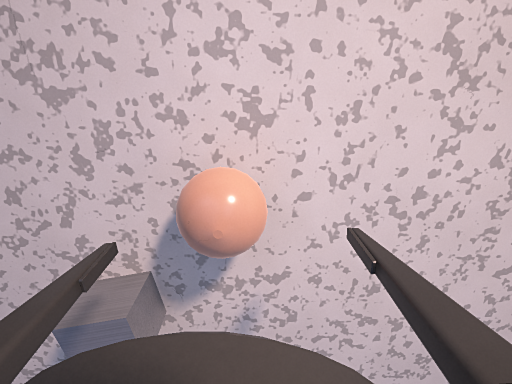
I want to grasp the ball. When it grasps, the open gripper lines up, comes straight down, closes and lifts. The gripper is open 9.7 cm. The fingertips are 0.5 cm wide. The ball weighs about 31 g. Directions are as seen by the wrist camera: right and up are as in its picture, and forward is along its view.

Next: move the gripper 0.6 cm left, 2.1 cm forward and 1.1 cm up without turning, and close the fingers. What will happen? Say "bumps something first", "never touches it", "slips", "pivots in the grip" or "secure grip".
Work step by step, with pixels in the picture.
Open fingertips: (127, 217) and (321, 205)
Their height above the table: 2.7 cm
Way in: clear.
The fingers overlap it by 1.9 cm from their tips.
Width at the pads: 4.5 cm
Once gripped, the pads press on it about 10° from head-on.
Weight: about 31 g
Center of mass: (222, 212), 0.2 cm horizontally from the middle of where it's gripped
The pads can hold that.
Answer: secure grip
